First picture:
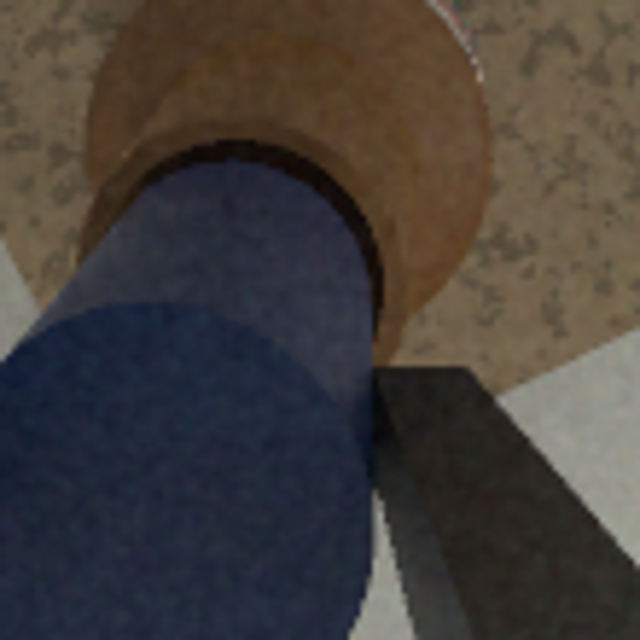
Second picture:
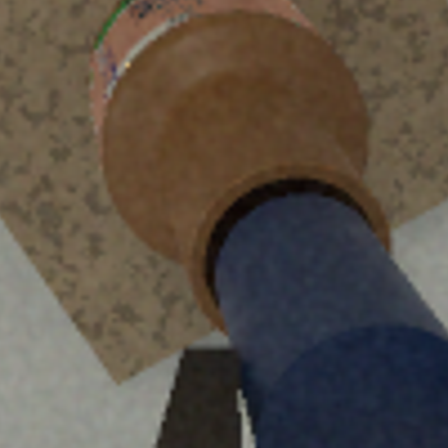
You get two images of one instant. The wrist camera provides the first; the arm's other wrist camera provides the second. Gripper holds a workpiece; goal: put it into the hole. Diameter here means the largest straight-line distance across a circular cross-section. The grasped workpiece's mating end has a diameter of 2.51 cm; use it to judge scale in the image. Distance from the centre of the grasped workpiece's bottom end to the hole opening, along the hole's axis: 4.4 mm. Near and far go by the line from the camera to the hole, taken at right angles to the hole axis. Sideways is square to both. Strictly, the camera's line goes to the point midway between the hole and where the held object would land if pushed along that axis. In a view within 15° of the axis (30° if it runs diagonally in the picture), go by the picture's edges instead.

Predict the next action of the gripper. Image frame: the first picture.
It's lined up and straight, so push it straight in.
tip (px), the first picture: (233, 297)
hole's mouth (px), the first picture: (240, 282)
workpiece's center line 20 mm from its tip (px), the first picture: (204, 381)
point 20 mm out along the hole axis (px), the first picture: (213, 361)
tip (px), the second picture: (298, 273)
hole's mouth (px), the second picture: (291, 260)
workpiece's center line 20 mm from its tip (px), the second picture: (328, 336)
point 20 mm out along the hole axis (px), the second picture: (320, 320)
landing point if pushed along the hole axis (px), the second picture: (292, 260)
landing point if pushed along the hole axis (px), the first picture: (238, 282)
